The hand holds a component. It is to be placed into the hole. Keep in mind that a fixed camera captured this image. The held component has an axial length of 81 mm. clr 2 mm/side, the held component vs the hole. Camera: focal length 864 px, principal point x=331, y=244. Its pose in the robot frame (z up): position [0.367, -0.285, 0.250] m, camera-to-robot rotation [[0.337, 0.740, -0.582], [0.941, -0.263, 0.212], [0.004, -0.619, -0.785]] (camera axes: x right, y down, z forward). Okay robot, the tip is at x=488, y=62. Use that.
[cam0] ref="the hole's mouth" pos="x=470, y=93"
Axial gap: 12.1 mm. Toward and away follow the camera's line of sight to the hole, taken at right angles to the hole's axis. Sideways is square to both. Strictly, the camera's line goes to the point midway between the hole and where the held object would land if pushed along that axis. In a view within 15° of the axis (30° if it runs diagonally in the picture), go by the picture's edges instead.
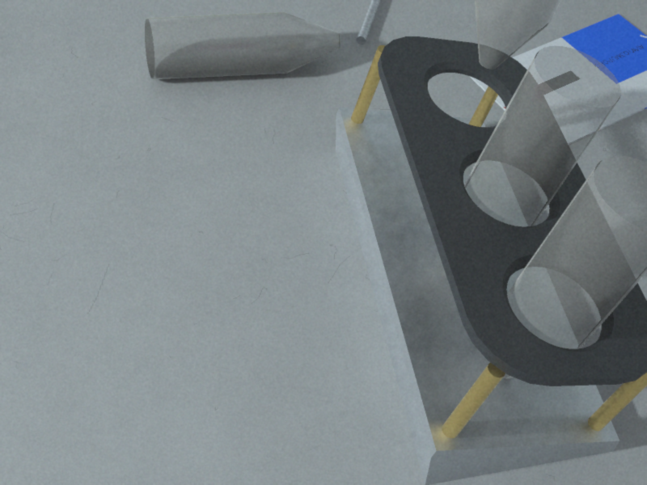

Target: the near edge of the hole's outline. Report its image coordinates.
x=458, y=116
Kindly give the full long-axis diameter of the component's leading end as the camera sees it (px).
19
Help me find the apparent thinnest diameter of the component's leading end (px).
11
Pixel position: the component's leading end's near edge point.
x=485, y=67
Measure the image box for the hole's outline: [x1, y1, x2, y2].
[429, 65, 510, 123]
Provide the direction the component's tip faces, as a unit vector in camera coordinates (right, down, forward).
[-0.20, 0.63, 0.75]
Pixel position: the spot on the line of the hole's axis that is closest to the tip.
x=484, y=65
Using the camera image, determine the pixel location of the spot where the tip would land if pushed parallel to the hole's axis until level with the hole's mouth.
x=474, y=90
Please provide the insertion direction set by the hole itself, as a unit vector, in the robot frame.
[-0.04, -0.26, -0.96]
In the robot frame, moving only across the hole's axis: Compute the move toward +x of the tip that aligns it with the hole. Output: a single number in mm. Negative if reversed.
1.4
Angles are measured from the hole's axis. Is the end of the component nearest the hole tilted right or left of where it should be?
right
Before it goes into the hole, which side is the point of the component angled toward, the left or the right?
It's angled toward the right.
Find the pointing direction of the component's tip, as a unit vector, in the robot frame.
[-0.04, -0.20, -0.98]
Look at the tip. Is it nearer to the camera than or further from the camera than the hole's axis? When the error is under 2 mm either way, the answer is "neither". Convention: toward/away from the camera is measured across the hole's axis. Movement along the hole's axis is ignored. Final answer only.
further
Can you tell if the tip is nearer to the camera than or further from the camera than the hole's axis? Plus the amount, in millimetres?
2.6 mm further
